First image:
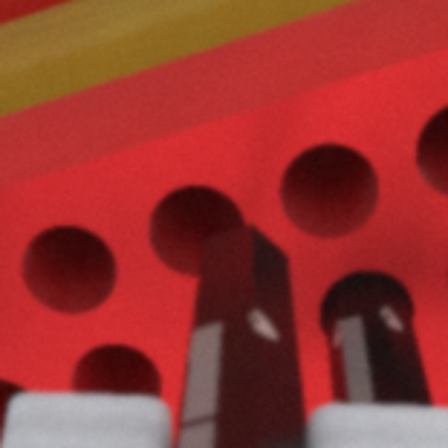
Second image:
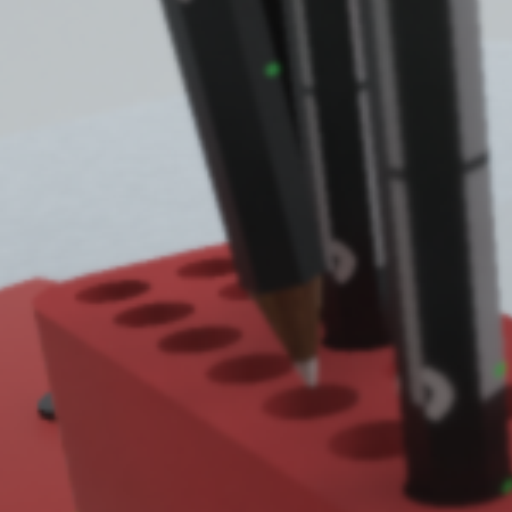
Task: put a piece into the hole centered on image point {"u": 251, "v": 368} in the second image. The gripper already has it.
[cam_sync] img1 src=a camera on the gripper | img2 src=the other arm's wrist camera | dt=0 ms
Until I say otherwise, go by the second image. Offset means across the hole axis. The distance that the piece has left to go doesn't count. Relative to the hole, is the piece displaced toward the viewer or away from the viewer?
Toward the viewer
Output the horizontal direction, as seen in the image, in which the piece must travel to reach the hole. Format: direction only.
left
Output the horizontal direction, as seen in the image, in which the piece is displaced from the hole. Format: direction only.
right
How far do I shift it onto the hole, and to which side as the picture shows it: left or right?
6.4 mm to the left
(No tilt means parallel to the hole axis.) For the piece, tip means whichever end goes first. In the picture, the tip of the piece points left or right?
right
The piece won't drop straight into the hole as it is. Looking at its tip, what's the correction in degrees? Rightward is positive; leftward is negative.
-7°
